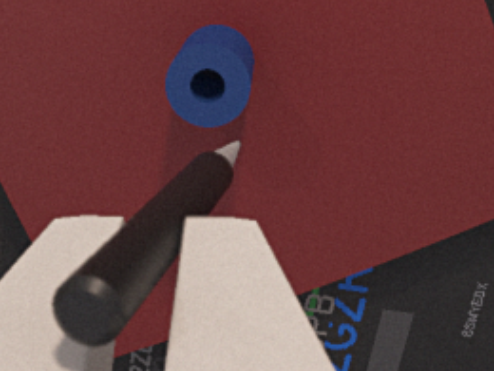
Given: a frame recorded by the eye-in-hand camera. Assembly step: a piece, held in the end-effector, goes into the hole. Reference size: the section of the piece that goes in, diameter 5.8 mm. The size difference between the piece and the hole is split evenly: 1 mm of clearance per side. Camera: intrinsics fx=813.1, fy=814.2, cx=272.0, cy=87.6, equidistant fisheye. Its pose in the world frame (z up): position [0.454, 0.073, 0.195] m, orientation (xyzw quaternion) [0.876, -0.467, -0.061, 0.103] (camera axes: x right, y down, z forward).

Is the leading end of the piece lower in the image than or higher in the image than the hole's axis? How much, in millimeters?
4.2 mm lower
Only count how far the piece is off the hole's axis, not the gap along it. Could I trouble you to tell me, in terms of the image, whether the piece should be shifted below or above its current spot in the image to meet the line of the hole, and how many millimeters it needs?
Above, 4.2 mm
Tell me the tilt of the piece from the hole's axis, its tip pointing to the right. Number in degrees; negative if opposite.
7
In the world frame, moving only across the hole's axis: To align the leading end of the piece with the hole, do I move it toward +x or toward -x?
-x
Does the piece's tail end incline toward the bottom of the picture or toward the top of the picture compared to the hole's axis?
Up
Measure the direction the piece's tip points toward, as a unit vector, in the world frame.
[-0.03, -0.16, -0.99]
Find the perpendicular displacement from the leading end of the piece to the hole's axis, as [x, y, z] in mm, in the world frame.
[-1.0, 9.0, 0.0]
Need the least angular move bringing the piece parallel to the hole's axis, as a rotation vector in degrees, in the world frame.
[9, -2, 0]
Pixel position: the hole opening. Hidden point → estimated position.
[207, 86]
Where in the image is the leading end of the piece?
[237, 144]
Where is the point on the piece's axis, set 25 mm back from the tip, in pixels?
[210, 174]
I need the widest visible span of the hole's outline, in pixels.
35
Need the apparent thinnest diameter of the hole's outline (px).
34
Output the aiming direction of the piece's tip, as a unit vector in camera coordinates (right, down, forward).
[0.13, -0.12, 0.98]
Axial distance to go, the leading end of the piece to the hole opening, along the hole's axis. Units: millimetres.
Hard to tell when looking along the axis: about 18 to 37 mm. A side view would help.
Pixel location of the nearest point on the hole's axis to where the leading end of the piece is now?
[194, 122]
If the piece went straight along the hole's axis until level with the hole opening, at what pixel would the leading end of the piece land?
[244, 104]
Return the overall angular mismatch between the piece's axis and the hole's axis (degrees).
9
